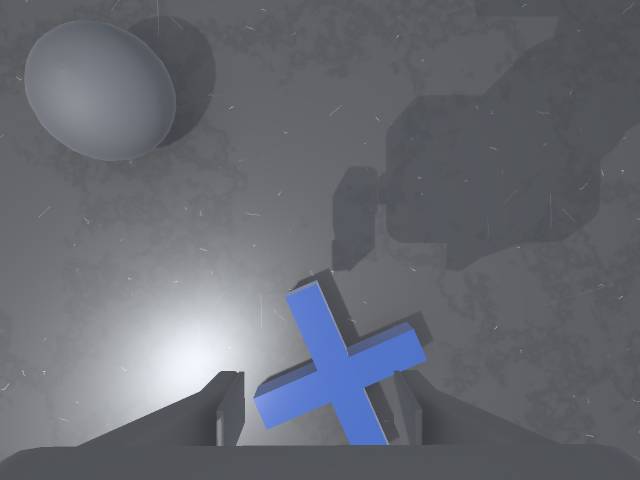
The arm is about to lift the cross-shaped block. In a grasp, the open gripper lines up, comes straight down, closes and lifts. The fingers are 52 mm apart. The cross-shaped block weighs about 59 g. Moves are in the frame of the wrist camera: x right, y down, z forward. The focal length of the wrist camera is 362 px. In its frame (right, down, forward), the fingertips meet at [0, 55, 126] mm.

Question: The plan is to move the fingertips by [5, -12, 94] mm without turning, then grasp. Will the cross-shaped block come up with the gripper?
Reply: Yes.
